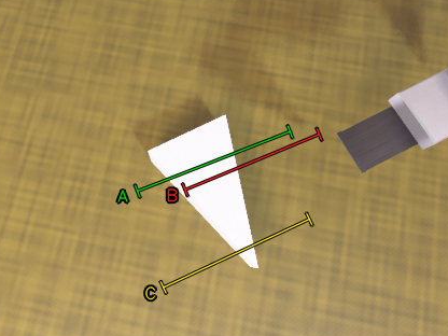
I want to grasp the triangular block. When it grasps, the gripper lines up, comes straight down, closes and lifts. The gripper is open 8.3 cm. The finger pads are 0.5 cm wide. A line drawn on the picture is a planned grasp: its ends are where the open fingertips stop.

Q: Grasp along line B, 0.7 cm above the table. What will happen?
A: A finger hits the triangular block on the way in.
